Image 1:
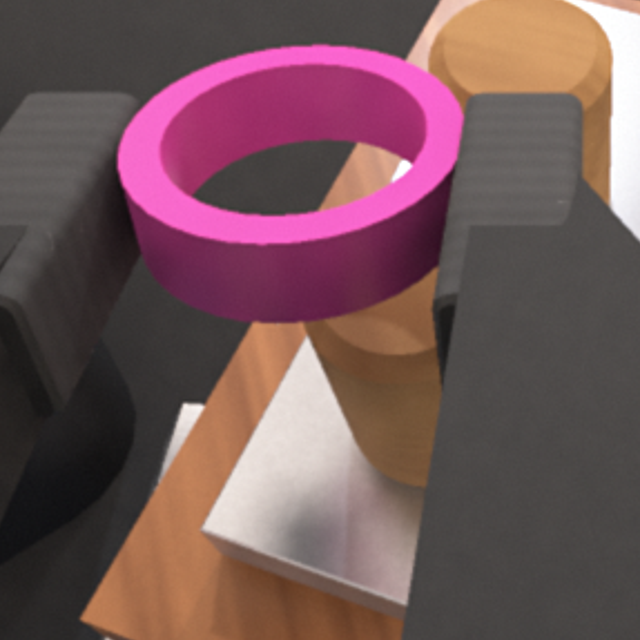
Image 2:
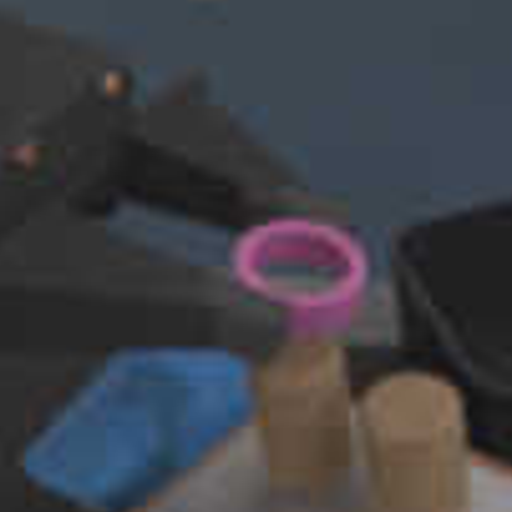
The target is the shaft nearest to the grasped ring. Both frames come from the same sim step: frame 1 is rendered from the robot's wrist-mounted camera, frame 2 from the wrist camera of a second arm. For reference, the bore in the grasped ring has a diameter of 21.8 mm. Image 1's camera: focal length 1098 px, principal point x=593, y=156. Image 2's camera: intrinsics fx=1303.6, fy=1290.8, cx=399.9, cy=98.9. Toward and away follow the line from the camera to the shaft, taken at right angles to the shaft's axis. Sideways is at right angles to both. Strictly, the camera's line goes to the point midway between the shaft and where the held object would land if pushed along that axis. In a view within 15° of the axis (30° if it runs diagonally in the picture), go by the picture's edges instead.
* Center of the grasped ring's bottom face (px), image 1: x=308, y=211
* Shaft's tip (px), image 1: x=405, y=273
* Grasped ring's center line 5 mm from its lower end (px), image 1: x=301, y=166
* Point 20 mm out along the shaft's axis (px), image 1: x=371, y=150
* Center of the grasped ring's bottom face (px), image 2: x=296, y=292
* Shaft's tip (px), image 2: x=292, y=354
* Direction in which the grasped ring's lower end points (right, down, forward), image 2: [-0.16, 0.84, 0.53]
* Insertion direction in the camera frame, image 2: [0.10, 0.91, 0.41]
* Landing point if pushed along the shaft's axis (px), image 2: x=303, y=335
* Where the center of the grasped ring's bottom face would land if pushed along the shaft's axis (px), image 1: x=333, y=277
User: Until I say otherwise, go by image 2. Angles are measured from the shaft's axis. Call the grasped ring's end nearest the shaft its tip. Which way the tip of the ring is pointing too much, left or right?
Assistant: It points too much to the left.
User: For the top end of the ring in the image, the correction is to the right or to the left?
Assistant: left
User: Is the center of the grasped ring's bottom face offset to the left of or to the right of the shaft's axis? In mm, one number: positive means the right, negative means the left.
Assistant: 3.0
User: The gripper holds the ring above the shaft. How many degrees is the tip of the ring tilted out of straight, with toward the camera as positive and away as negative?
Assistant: -10.3°
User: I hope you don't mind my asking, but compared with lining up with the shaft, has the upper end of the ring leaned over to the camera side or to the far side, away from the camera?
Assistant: Camera side
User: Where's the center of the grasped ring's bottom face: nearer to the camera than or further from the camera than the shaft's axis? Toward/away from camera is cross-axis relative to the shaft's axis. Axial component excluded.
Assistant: Further
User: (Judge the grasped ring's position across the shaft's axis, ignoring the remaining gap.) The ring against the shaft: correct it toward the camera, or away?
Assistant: toward the camera
